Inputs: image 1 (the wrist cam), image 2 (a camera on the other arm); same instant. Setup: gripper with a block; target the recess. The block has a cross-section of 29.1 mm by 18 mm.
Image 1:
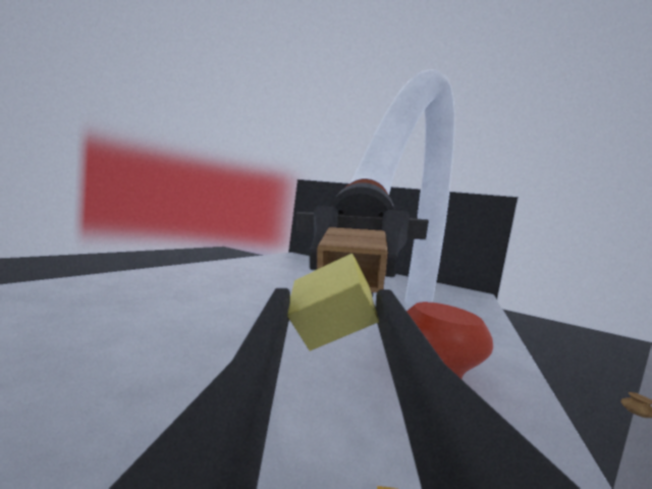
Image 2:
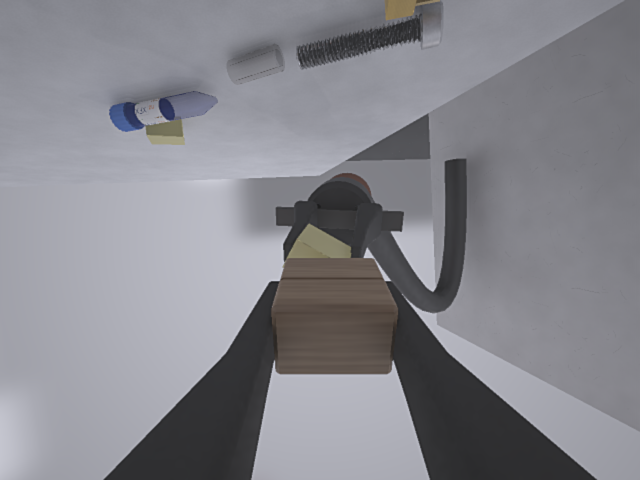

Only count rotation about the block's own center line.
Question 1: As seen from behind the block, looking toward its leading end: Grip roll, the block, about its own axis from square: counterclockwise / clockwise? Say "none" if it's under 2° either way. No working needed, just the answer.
counterclockwise

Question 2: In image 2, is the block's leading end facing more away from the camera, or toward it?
toward

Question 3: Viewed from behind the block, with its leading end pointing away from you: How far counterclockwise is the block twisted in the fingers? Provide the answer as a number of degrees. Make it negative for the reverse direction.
28

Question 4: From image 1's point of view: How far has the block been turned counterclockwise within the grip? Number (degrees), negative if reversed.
28

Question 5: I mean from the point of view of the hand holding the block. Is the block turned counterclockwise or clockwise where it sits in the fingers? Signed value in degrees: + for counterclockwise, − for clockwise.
28
